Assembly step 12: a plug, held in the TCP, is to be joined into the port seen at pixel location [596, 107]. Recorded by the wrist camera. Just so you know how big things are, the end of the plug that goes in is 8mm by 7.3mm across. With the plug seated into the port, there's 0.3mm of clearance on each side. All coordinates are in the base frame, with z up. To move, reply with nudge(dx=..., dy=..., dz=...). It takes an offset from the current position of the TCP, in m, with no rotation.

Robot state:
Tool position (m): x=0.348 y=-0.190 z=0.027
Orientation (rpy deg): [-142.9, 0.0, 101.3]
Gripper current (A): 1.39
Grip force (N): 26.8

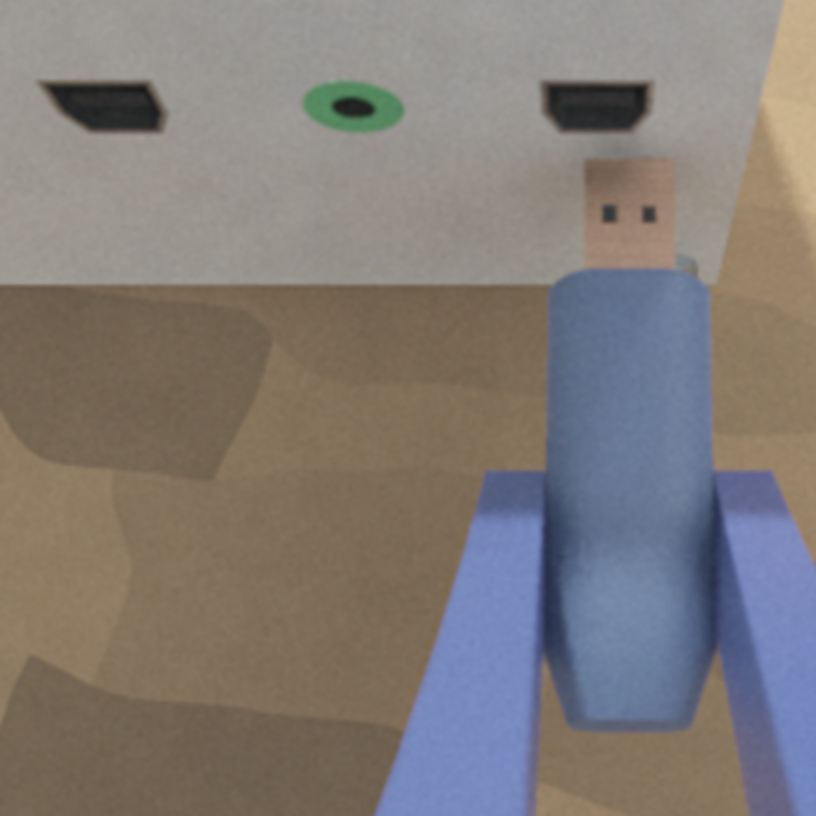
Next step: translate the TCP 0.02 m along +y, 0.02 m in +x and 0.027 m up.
nudge(dx=0.020, dy=0.020, dz=0.027)
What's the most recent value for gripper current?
1.39 A
